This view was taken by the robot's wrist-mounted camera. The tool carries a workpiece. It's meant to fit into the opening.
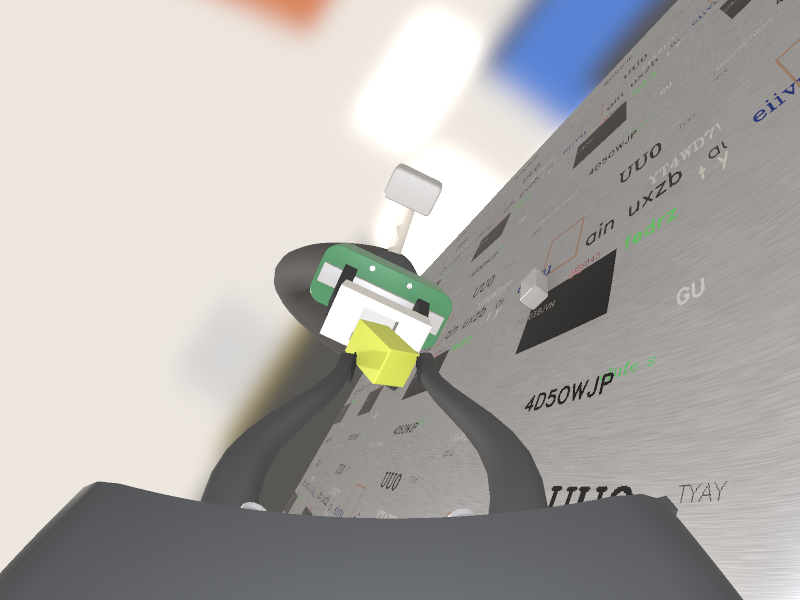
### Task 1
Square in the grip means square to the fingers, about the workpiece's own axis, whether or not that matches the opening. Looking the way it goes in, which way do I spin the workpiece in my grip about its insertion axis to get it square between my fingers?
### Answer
Counterclockwise

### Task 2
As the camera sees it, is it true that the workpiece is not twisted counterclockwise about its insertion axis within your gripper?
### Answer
Yes

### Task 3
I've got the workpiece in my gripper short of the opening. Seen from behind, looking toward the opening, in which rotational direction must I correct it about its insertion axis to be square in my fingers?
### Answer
Counter-clockwise

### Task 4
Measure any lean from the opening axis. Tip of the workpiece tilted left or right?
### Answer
Left

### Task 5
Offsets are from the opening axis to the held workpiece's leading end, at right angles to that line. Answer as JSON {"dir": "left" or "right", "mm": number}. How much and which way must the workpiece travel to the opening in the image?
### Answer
{"dir": "right", "mm": 2.9}

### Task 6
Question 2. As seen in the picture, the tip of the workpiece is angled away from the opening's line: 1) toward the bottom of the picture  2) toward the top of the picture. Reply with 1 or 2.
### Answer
2
